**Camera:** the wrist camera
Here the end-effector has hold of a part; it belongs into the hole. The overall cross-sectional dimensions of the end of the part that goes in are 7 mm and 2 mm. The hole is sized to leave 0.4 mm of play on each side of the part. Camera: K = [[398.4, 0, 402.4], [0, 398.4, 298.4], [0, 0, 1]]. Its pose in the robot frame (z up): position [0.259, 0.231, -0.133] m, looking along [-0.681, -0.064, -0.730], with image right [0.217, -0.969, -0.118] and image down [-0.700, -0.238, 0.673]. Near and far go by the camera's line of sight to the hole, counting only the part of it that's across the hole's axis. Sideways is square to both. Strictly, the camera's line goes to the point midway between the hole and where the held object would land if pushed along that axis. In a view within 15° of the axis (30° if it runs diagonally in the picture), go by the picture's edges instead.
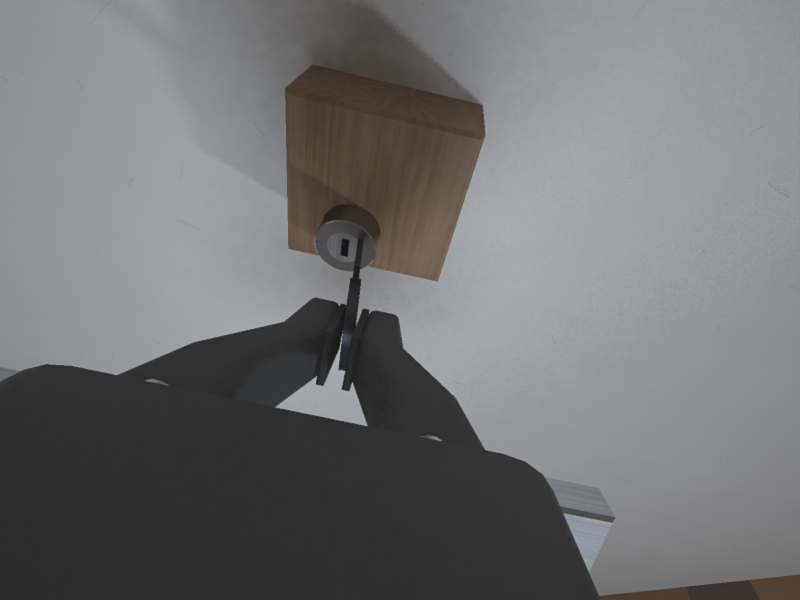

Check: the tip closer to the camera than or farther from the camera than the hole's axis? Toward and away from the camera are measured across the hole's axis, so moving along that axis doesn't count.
Closer
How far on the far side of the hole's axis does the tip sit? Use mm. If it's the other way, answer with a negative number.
-6
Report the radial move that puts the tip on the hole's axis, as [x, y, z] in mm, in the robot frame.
[-5.6, 5.2, 0.0]
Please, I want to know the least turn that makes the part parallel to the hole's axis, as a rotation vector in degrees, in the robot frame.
[-7, -1, 0]
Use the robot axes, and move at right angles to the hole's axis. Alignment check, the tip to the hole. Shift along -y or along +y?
+y
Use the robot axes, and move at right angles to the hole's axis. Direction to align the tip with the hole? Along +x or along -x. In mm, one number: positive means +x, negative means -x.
-6
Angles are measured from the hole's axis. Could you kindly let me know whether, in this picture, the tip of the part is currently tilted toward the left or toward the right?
The tip is tilted toward the left.
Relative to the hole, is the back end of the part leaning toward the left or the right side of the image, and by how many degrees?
Toward the right side, 7 degrees
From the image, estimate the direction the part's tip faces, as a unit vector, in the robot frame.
[-0.02, 0.12, -0.99]
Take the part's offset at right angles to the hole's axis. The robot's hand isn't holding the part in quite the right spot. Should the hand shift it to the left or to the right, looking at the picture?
It should shift it to the left.
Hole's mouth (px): (344, 247)
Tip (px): (360, 240)
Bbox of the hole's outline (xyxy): [340, 238, 349, 256]
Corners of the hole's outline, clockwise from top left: (341, 238), (349, 239), (347, 256), (340, 255)
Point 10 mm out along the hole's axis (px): (338, 264)
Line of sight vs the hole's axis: 38°
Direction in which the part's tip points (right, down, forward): [0.00, -0.68, 0.73]
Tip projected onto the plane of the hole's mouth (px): (361, 238)
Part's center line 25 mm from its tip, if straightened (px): (344, 287)
